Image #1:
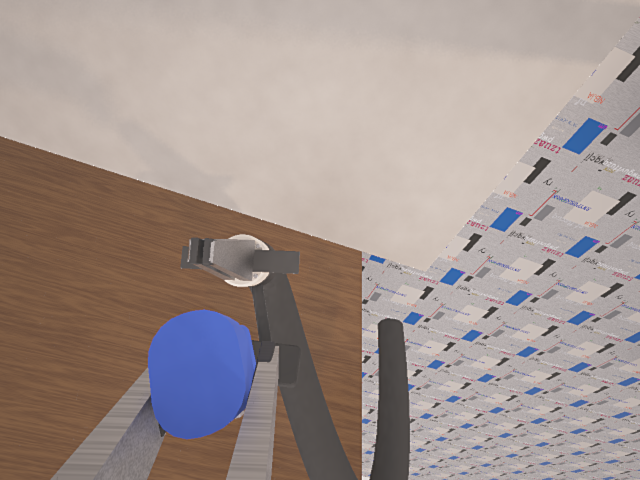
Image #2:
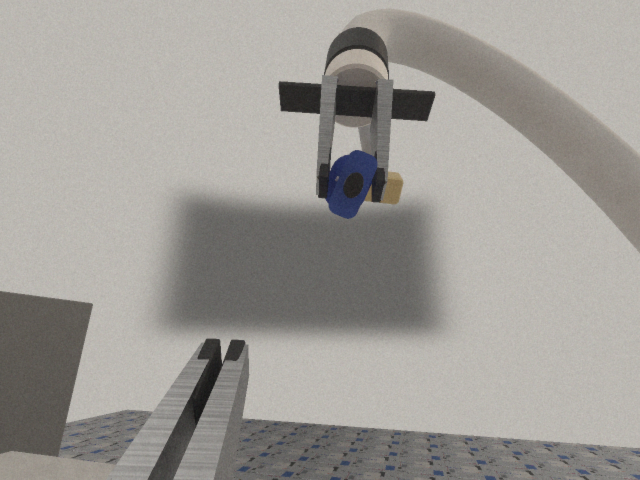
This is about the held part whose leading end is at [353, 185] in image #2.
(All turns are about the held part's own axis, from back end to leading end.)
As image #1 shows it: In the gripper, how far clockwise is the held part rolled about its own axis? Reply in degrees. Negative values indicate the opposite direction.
-18
